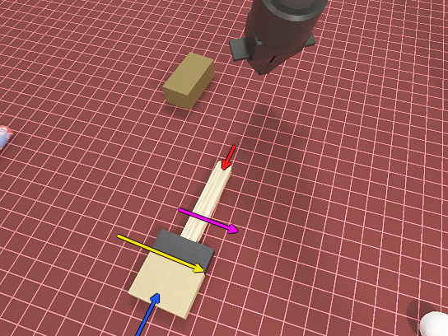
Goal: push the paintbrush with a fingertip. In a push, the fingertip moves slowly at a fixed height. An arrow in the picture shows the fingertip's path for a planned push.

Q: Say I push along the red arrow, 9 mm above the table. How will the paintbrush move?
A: It slides along with almost no turn.
